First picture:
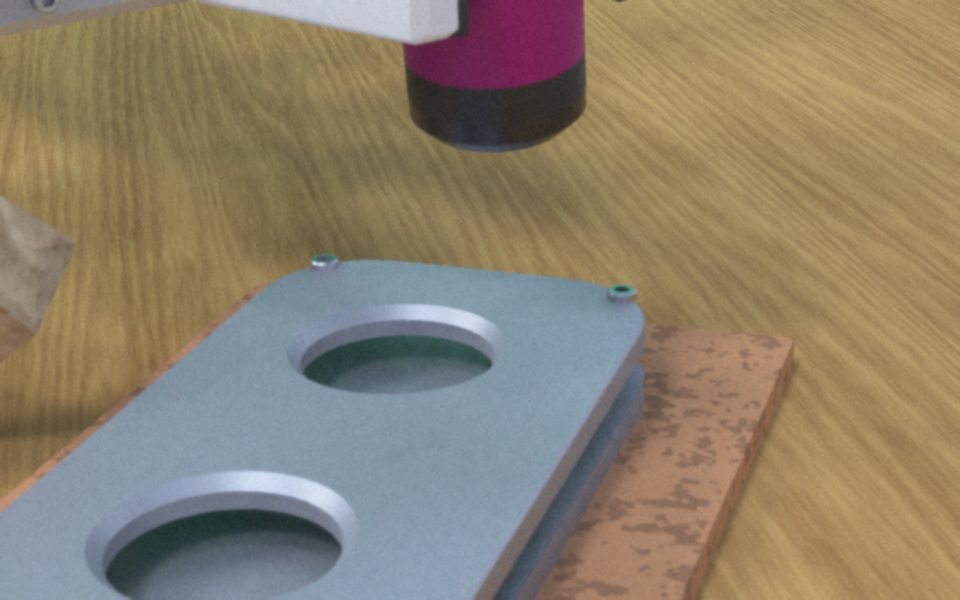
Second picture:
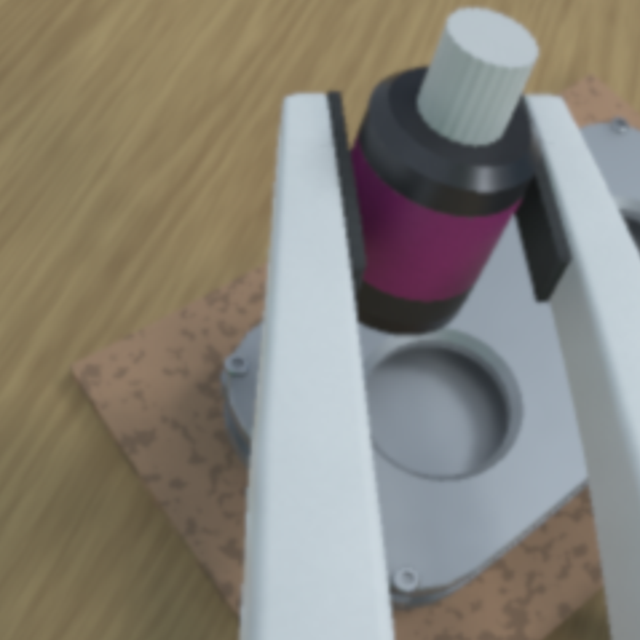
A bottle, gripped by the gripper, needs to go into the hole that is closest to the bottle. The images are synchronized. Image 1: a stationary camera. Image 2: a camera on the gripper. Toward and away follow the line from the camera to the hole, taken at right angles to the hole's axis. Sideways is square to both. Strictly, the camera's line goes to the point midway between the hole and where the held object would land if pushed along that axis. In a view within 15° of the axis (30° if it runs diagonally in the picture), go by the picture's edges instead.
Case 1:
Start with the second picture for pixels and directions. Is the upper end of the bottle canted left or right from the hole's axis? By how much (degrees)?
right, 4 degrees

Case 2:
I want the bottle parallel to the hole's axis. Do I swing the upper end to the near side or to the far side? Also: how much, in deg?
near side, 10 degrees

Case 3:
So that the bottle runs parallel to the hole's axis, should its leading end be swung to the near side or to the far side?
far side
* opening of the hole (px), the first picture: (397,346)
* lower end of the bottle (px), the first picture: (498,117)
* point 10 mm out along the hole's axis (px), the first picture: (393,278)
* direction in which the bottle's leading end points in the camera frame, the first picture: [0.06, 0.84, 0.54]
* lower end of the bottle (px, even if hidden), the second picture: (386,281)
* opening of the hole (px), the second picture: (439,401)
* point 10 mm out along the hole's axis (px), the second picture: (453,373)
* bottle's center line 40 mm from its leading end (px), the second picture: (481,66)
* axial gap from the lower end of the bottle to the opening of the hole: 30.3 mm
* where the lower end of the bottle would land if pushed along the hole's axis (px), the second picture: (354,377)
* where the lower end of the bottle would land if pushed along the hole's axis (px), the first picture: (503,330)

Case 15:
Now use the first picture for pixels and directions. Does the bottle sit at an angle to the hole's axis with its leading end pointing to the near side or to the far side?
far side

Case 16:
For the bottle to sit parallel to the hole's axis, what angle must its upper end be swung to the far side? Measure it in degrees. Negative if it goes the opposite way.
10

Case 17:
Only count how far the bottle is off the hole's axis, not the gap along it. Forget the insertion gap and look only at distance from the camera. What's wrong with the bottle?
Too far from the camera.

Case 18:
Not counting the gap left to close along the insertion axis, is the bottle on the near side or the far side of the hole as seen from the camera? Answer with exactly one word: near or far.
far
